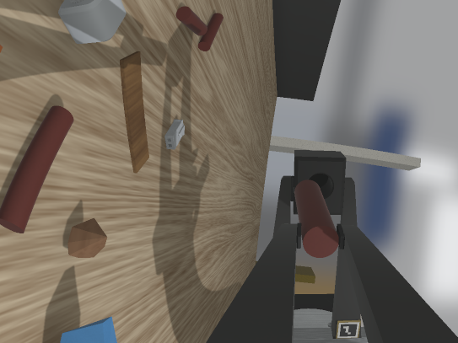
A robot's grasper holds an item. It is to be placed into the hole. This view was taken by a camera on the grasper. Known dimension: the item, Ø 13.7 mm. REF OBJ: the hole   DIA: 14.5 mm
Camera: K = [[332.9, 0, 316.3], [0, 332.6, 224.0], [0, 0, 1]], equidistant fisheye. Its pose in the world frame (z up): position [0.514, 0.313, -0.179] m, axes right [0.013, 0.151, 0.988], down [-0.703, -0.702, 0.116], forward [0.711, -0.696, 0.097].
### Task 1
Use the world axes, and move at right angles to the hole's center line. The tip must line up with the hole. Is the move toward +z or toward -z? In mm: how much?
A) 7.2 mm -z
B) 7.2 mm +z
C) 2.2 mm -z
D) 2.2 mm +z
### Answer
B
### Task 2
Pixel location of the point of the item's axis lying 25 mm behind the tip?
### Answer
[312, 210]
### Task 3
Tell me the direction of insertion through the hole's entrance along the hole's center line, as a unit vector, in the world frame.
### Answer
[0.92, -0.40, -0.02]
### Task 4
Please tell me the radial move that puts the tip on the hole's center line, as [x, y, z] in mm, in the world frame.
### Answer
[0.6, 1.1, 7.2]
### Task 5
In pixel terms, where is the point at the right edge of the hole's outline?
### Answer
[332, 183]
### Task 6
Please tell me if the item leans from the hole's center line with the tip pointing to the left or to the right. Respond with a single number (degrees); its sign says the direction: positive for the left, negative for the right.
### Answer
2
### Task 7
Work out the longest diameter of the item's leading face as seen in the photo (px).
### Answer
26 px
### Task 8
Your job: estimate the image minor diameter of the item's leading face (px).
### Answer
24 px
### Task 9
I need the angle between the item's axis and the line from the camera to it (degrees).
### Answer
20°
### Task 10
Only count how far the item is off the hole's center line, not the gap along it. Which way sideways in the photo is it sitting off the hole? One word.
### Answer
left
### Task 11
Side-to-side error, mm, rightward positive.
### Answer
-7.2 mm
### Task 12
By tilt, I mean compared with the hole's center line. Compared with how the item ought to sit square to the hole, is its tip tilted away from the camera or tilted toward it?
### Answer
Toward it
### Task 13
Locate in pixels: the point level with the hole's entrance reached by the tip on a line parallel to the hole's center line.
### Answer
[306, 187]
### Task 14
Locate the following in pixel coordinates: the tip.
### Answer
[307, 192]
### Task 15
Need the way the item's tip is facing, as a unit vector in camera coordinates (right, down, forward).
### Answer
[-0.12, -0.43, 0.90]
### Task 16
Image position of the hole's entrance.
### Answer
[319, 186]
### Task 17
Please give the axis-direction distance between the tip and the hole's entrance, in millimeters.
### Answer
10.6 mm
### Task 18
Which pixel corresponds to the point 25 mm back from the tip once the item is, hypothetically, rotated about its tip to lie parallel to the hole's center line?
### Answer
[309, 207]
